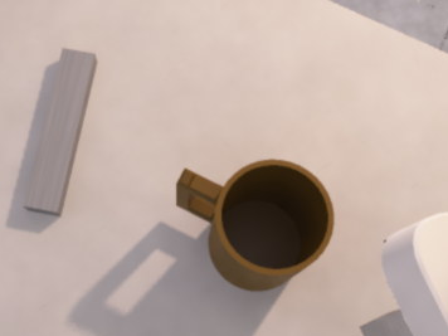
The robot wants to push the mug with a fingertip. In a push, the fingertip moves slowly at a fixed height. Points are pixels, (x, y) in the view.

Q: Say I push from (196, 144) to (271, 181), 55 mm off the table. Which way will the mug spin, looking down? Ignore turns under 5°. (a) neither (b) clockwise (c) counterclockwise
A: b
